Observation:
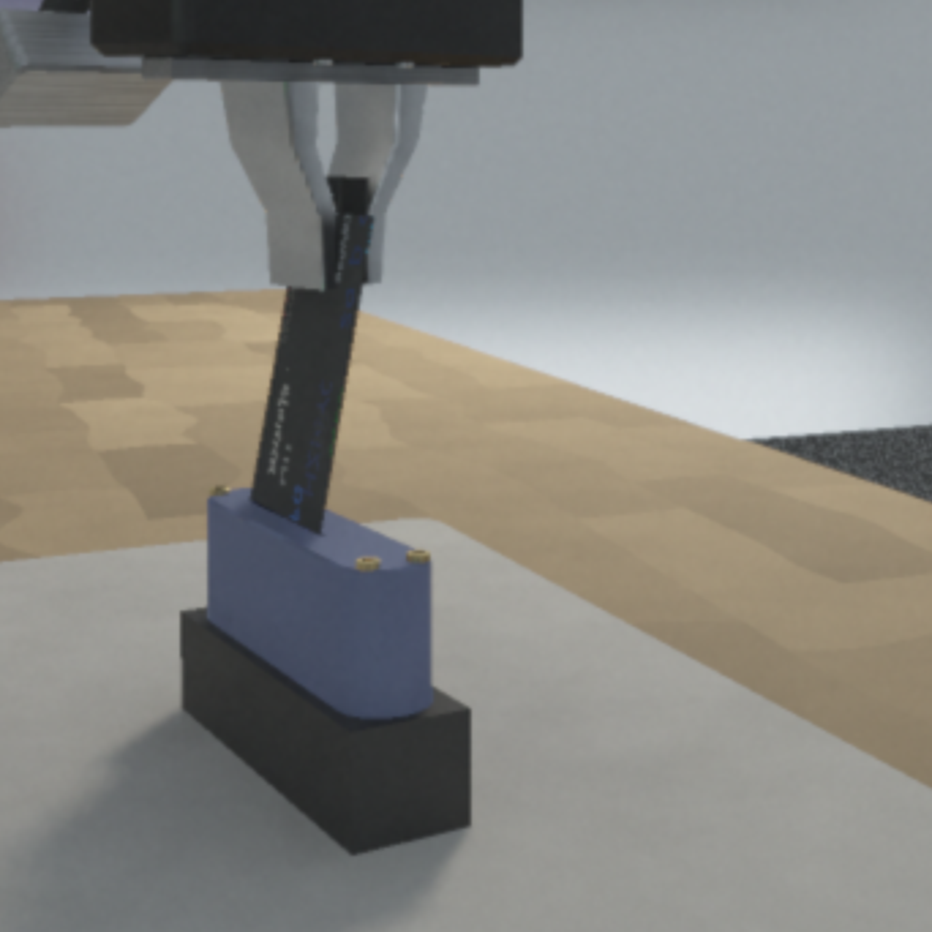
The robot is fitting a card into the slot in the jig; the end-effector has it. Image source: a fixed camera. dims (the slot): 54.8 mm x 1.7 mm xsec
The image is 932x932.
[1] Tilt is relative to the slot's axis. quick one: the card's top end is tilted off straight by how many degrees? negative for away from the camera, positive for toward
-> -3.9°

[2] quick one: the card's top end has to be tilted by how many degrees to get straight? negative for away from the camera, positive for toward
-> +3.9°

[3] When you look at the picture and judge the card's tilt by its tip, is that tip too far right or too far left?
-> The tip is too far left.

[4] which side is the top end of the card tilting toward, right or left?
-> right

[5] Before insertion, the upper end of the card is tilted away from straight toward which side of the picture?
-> Right
